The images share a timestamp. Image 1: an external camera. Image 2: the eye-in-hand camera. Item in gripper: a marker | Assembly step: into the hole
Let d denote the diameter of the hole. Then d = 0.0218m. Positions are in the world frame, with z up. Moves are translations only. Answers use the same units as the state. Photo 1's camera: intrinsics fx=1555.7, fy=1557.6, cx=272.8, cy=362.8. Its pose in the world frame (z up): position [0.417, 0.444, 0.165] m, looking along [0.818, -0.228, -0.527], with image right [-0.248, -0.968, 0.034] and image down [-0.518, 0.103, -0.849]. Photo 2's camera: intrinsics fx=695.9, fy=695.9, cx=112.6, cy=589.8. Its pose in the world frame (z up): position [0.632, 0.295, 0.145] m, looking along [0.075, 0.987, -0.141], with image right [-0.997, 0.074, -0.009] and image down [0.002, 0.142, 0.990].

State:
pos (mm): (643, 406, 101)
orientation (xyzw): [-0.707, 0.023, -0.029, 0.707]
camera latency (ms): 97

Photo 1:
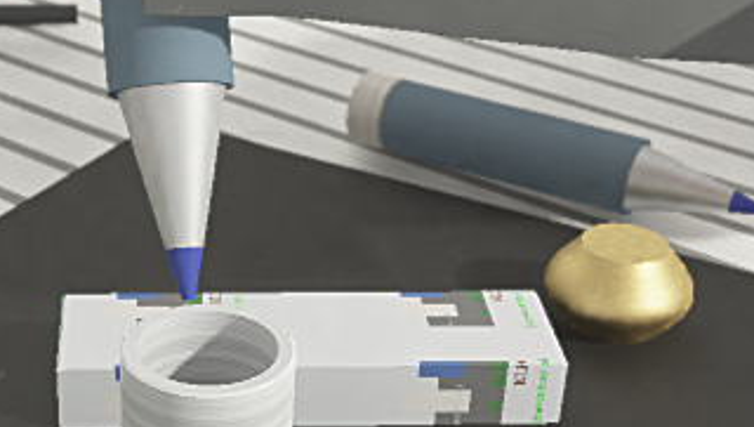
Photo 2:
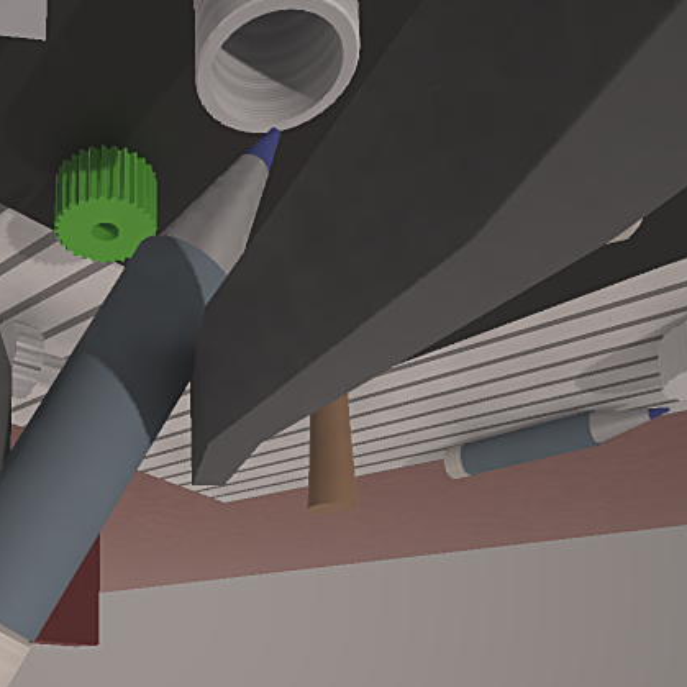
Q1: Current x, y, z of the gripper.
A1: (643, 406, 101)
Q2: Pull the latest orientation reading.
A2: [-0.707, 0.023, -0.029, 0.707]
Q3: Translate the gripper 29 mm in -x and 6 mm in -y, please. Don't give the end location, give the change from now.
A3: (-29, -6, 0)
